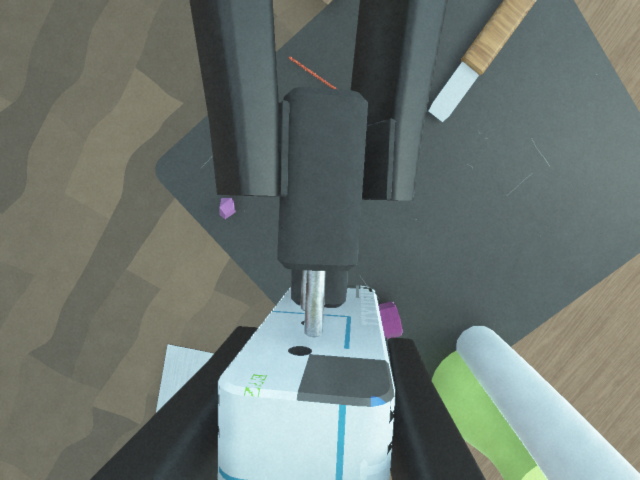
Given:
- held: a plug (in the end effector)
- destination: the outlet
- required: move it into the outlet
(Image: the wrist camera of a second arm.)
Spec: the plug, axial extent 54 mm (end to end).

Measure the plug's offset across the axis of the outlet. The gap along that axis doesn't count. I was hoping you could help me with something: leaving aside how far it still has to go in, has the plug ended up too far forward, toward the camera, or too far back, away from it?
back
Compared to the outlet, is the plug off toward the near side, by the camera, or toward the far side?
Toward the far side, 2.9 mm.
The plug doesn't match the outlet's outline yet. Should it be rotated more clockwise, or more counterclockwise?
It should be rotated more clockwise.
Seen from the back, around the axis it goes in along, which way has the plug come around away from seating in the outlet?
Counterclockwise
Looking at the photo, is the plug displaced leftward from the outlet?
No
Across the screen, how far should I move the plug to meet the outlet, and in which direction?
0.9 mm to the left
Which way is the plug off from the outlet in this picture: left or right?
right
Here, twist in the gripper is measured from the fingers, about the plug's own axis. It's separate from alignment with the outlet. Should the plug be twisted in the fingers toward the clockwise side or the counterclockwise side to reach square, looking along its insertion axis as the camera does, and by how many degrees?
the counterclockwise side, 23.0 degrees
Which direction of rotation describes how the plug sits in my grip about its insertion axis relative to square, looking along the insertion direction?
Clockwise
